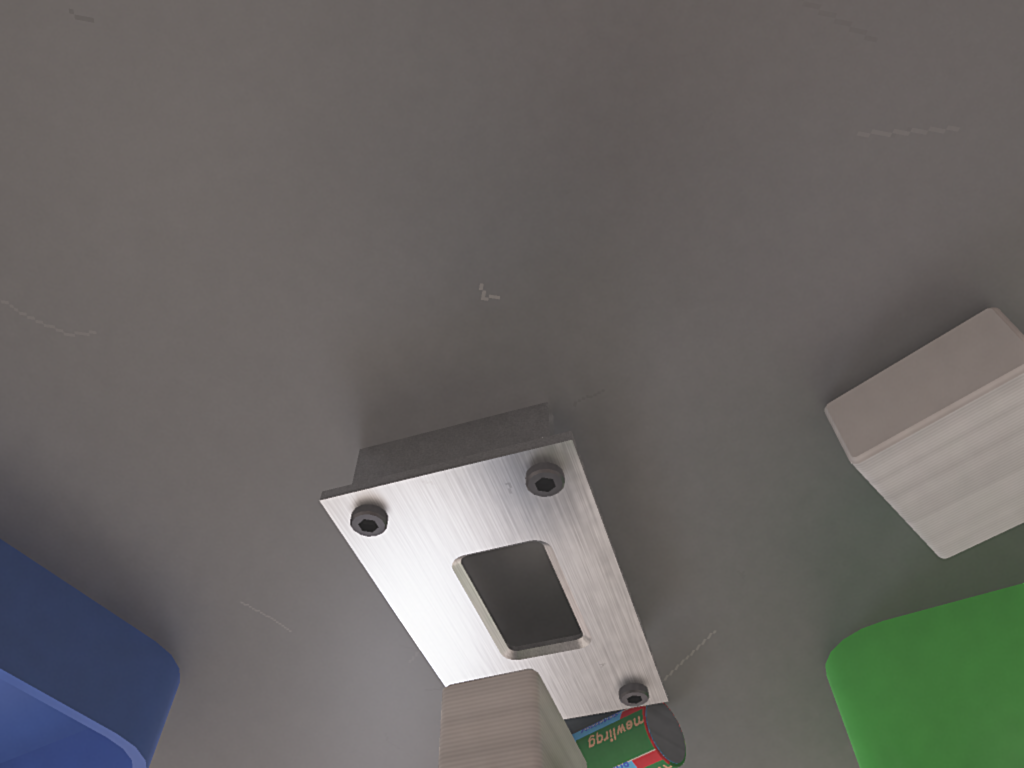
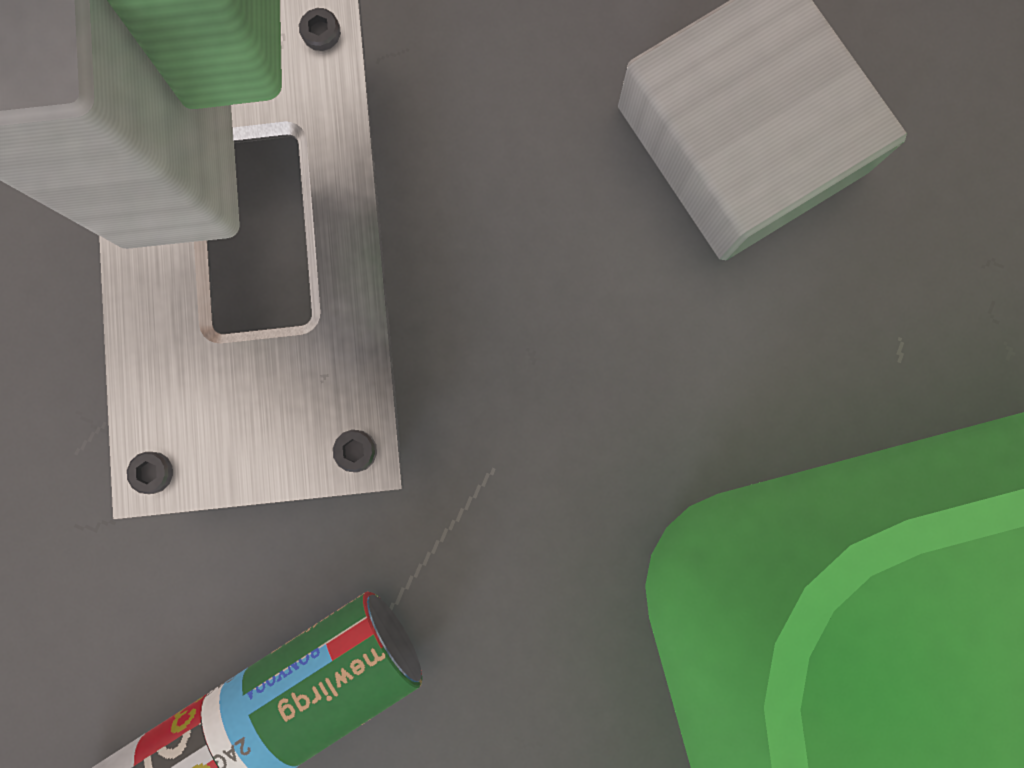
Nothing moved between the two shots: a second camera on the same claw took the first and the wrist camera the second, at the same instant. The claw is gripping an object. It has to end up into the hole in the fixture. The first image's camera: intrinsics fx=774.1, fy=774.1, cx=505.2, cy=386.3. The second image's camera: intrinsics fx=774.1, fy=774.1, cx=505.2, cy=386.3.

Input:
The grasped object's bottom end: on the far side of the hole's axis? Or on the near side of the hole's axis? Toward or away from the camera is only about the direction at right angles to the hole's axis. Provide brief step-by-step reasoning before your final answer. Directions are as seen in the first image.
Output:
The first image: leading end at [518, 724], hole at [524, 604]
The second image: leading end at [173, 124], hole at [253, 230]
Let g be the gap along the axis, d the offset away from the first image's camera, and s the offset to the right in the first image
s ≈ -1.3 mm
In the first image it looks 15.9 mm out along the axis: 0.8 g + 0.59 d = 15.9
In the second image it looks -3.0 mm across the axis (down is positive): 0.87 d - 0.5 s = -3.0
Solving: g = 23.0 mm, d = -4.2 mm
=> near side

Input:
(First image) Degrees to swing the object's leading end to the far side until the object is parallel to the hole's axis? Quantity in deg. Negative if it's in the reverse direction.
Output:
0

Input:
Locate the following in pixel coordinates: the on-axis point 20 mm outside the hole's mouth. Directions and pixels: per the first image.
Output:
[527, 720]

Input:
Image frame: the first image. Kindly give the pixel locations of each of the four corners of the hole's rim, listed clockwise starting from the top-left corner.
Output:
[457, 562], [541, 544], [585, 642], [510, 657]

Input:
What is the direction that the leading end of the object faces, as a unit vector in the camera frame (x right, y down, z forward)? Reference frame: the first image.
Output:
[-0.01, -0.61, 0.79]

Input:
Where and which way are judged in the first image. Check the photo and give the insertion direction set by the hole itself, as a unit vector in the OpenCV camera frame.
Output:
[0.00, -0.61, 0.79]

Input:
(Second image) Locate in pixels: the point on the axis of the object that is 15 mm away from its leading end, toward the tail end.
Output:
[96, 48]

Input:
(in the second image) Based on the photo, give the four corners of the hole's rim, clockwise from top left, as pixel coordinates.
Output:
[197, 141], [295, 129], [311, 323], [209, 334]

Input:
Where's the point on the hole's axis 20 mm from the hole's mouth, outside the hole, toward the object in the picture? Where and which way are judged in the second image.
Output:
[188, 175]

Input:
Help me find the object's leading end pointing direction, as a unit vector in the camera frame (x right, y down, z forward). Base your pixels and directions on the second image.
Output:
[0.02, 0.11, 0.99]

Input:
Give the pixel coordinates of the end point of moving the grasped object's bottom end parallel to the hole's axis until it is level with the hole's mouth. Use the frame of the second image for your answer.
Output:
[250, 199]

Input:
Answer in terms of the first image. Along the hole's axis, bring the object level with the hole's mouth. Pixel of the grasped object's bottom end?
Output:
[516, 588]

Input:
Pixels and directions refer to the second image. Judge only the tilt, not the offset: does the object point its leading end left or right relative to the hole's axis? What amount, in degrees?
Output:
1° left
